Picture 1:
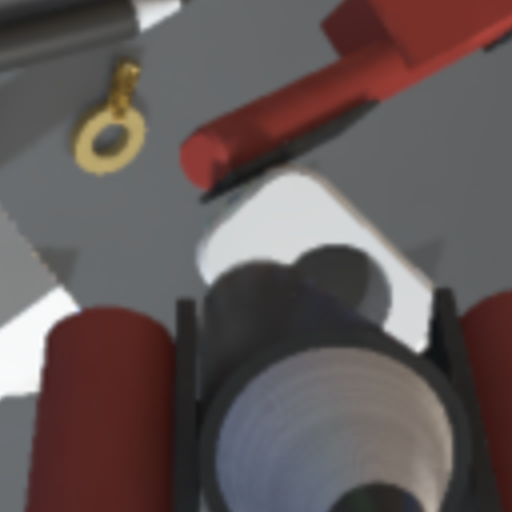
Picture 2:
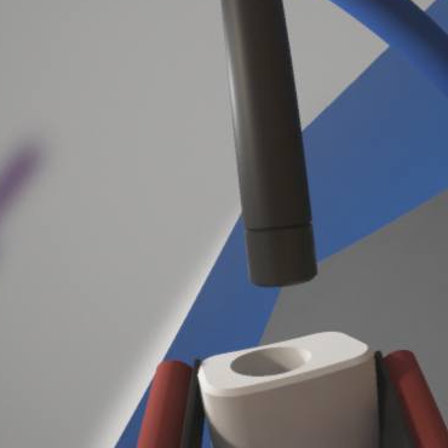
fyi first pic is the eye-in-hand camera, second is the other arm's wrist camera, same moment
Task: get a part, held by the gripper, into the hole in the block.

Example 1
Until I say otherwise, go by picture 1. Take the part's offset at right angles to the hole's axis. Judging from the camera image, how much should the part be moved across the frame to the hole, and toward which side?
12.9 mm toward the right

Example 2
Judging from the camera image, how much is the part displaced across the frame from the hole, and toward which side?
12.9 mm toward the left

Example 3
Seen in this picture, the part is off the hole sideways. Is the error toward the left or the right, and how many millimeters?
Toward the left, 12.9 mm

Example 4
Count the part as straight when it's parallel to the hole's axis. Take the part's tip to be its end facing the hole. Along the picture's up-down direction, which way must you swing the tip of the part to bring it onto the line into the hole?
Upward
